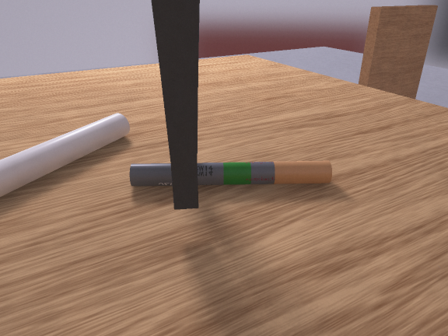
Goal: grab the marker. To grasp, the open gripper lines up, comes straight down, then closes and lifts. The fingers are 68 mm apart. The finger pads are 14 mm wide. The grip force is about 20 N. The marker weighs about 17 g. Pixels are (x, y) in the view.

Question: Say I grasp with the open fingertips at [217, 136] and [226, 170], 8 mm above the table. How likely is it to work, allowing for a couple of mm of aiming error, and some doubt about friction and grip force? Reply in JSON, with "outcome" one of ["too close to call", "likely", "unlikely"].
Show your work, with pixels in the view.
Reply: Way in: a finger hits the marker at [217, 164].
Answer: {"outcome": "unlikely"}
